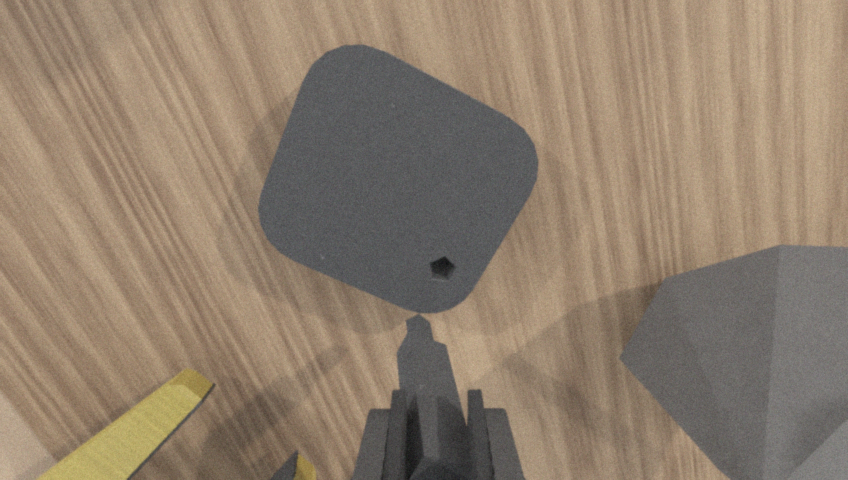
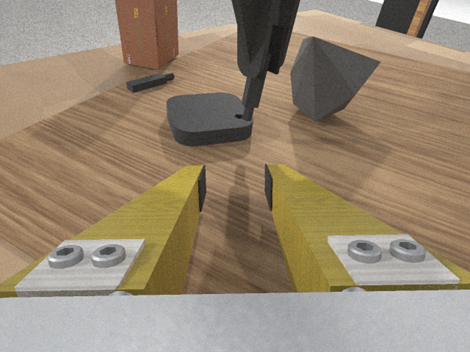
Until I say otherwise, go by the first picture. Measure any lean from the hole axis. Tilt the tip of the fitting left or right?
Right
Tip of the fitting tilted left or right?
Left
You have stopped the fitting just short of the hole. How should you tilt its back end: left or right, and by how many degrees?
Left, 6°
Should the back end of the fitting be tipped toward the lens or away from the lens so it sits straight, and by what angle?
Toward the lens, 2°
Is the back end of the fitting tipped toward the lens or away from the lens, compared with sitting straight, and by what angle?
Away from the lens, 2°
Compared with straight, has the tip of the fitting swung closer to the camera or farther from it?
closer
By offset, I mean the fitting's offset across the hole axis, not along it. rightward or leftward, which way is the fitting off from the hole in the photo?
leftward
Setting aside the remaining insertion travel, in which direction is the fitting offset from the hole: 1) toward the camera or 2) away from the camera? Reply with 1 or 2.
2
